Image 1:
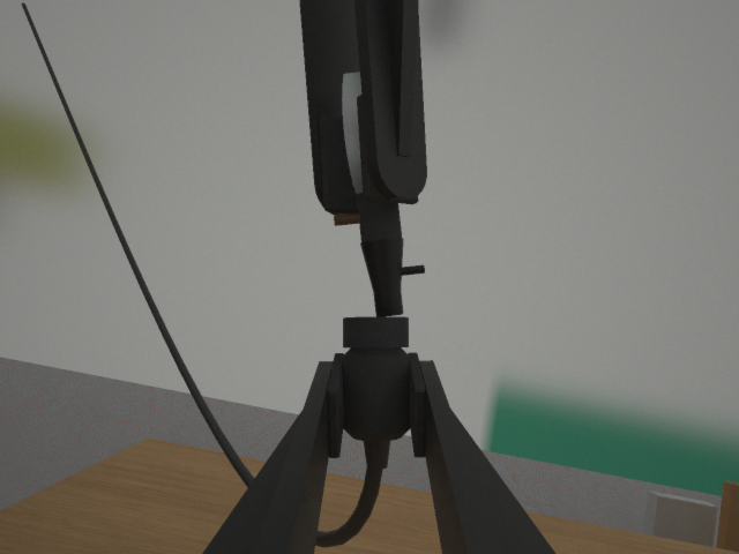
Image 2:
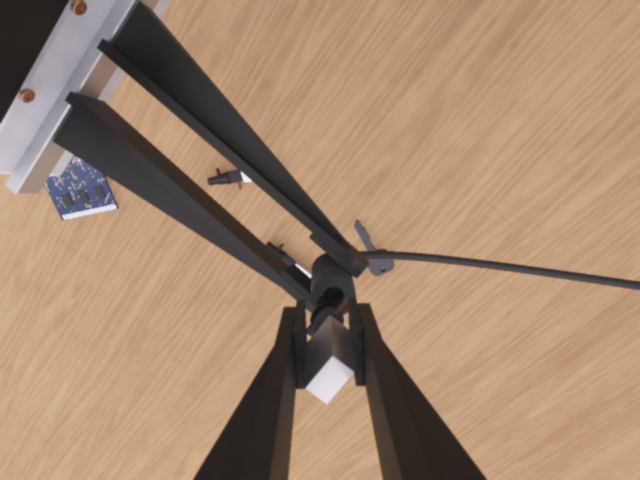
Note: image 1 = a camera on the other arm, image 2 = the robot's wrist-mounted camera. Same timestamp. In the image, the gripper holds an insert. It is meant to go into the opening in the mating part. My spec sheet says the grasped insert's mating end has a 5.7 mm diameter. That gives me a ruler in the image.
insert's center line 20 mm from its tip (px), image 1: [379, 219]
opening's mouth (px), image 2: [333, 296]
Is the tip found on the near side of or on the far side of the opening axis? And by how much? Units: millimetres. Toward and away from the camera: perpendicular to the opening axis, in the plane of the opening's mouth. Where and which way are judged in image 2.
far side, 2 mm
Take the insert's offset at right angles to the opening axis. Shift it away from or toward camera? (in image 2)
Toward
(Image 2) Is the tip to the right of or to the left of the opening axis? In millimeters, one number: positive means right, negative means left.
-2
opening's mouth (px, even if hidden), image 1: [375, 317]
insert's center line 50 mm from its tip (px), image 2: [329, 379]
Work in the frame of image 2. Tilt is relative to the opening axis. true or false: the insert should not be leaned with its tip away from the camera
true
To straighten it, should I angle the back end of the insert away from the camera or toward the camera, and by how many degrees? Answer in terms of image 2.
Away from the camera, 8 degrees
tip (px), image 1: [389, 315]
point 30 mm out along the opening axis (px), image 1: [374, 177]
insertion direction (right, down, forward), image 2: [-0.01, -0.28, 0.96]
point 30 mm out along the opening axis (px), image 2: [338, 347]
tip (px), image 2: [326, 303]
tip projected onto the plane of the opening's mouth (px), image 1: [389, 317]
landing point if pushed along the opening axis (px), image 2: [326, 303]
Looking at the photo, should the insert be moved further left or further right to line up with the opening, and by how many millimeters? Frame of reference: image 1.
Further left, 3 mm
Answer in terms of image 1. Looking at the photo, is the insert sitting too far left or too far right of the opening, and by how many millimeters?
Too far right, 3 mm
